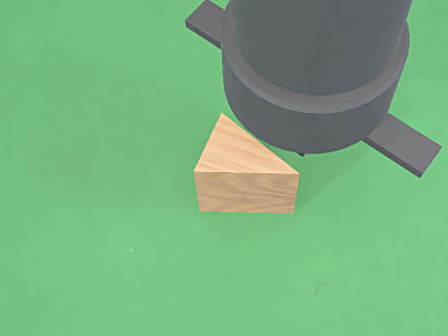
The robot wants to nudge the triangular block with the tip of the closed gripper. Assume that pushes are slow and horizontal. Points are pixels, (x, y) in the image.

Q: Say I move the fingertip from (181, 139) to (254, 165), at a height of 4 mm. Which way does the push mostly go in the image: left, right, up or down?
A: right

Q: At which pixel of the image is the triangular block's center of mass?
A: (238, 174)

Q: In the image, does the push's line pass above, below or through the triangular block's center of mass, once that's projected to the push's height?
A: Above it

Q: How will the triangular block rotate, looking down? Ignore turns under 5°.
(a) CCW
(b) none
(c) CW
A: c
